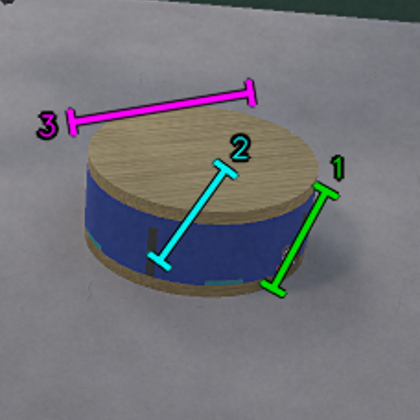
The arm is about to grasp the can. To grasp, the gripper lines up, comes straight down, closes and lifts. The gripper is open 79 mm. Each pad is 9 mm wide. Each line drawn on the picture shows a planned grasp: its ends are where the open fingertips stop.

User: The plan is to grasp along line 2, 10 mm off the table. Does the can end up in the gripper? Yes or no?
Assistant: No
